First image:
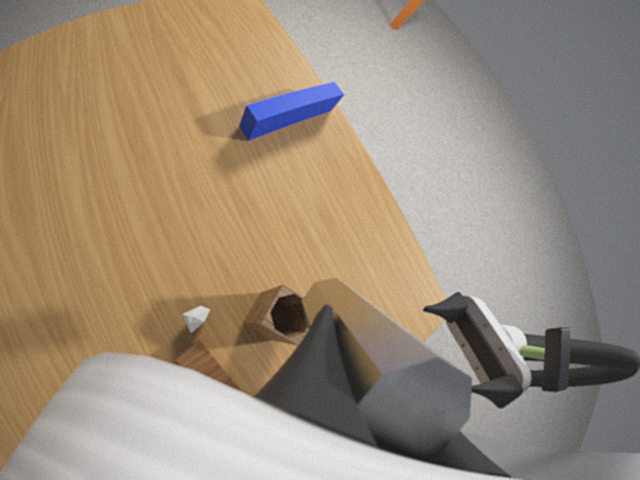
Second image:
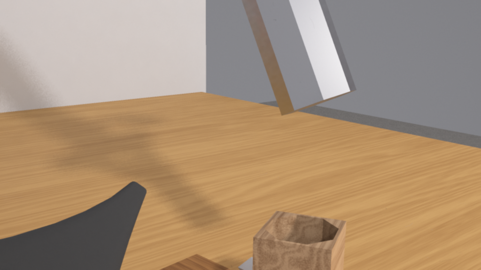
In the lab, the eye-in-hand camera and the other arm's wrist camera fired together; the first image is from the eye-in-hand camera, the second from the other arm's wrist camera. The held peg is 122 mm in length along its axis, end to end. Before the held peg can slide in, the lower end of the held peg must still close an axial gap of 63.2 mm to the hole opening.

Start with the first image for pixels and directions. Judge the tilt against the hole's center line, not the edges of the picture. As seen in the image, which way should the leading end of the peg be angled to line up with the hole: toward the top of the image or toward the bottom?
bottom
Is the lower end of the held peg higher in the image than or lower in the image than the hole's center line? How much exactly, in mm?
higher, 5 mm
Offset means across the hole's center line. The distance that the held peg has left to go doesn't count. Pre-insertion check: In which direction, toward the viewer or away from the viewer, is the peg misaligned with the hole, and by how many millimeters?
Away from the viewer, 3 mm
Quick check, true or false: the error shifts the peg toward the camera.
False
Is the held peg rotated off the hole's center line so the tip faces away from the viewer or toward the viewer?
away
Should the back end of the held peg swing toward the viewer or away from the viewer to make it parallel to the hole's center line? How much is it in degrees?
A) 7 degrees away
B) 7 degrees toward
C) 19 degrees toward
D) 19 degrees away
D
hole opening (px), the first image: [291, 315]
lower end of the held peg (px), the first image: [330, 305]
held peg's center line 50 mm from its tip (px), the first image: [348, 331]
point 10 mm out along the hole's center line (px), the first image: [296, 315]
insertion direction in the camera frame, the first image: [-0.43, 0.26, 0.87]
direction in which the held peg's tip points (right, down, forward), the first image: [-0.14, -0.02, 0.99]
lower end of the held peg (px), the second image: [319, 102]
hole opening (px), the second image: [301, 228]
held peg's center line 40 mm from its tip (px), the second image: [290, 21]
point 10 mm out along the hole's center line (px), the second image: [302, 209]
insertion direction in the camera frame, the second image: [-0.01, 0.97, 0.24]
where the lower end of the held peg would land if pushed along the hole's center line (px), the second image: [312, 230]
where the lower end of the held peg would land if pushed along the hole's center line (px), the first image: [294, 309]
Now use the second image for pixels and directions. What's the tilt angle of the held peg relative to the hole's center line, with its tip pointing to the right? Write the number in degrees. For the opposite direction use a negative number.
22
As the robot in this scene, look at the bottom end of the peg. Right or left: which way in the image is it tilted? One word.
right
